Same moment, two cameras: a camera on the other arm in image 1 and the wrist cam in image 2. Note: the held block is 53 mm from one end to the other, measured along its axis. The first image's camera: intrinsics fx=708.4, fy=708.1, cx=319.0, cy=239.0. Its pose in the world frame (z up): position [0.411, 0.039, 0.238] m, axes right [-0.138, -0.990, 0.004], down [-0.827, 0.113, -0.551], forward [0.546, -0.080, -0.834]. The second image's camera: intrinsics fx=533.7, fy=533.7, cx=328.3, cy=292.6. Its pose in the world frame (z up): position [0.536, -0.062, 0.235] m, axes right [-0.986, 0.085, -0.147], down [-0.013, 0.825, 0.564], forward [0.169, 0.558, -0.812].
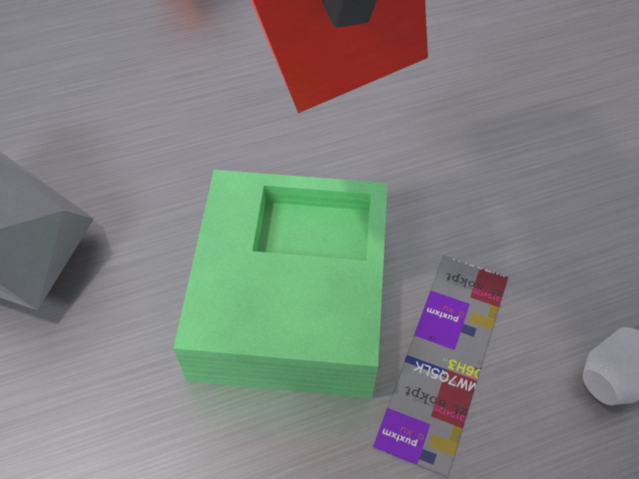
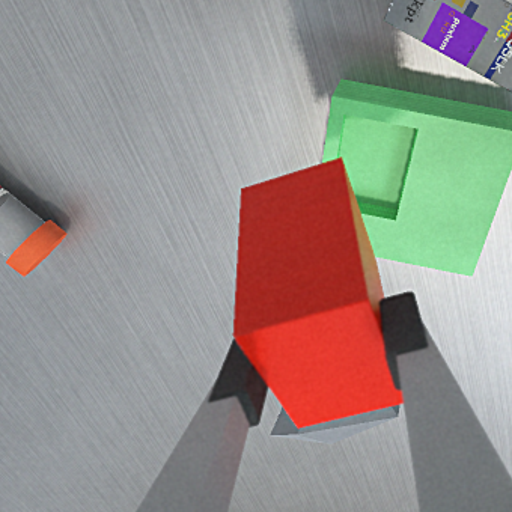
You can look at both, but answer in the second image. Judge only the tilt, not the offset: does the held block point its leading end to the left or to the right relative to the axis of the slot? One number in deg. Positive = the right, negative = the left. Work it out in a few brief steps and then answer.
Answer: Leading end at [313, 226]
50 mm back along its center line: [327, 363]
If it were straight, that would be at [274, 333]
The difference has a component of 59.3 px to the right
At about 4.49 px/mm, that's 59.3 / 4.49 = 13.2 mm
Its back end leans asin(13.2 / 50) = 15° that way, so its leading end points to the left
Answer: -15

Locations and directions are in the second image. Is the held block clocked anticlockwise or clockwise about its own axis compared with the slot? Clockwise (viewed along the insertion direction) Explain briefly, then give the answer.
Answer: Across its leading end, its midline runs from [267, 240] to [360, 212]
Matched to the slot, that would run from [264, 223] to [361, 229]
So it's rolled about 25° anticlockwise
Answer: anticlockwise

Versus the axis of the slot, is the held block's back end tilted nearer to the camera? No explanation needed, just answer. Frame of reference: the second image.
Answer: no
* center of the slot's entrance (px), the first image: [313, 221]
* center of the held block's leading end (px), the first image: [344, 47]
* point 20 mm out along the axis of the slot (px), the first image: [313, 187]
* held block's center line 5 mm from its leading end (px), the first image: [342, 37]
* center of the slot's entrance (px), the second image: [371, 170]
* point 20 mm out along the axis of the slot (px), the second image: [366, 190]
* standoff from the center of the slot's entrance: 70.4 mm
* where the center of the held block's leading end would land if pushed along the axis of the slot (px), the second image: [343, 145]
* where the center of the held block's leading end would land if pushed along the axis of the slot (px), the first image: [338, 195]

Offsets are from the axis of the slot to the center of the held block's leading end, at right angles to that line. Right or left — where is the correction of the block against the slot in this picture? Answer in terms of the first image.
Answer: Left

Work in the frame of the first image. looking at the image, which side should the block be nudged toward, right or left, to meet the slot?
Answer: left

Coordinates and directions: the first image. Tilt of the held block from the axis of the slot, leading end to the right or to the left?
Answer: right

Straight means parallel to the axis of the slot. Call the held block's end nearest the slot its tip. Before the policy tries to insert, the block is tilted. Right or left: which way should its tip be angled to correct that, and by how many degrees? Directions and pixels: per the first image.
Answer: Left, 10 degrees
